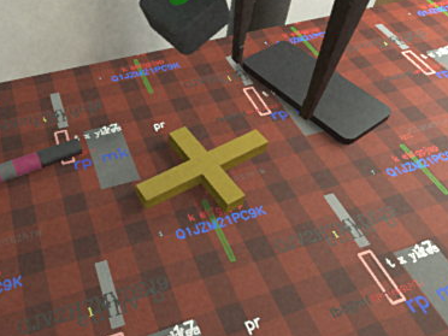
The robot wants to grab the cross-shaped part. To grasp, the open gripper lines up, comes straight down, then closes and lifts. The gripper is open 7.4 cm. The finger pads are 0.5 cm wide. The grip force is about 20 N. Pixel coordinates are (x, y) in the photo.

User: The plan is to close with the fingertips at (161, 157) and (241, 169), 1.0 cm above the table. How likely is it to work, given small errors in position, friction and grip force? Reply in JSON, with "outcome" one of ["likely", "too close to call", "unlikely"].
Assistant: {"outcome": "likely"}
